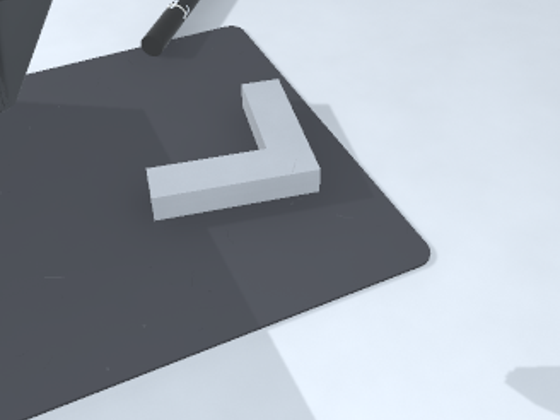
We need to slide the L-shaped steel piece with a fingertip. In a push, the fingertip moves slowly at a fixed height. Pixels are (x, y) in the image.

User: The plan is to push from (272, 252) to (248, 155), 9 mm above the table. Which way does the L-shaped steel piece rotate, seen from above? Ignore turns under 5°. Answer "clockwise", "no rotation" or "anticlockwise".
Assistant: no rotation
